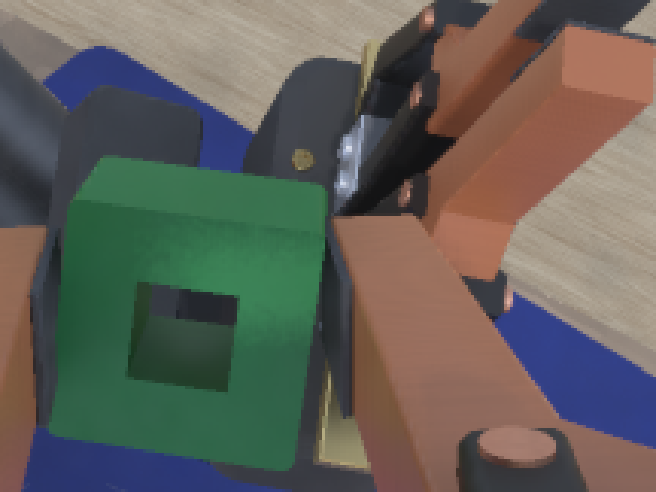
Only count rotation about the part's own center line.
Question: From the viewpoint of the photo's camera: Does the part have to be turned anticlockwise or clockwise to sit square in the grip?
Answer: anticlockwise

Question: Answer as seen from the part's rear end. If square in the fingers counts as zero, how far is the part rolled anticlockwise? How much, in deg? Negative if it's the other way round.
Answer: -8

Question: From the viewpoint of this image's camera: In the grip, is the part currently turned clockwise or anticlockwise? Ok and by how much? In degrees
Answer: clockwise, 8 deg

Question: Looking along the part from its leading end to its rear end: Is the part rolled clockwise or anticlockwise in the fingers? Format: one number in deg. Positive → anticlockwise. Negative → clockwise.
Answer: +8
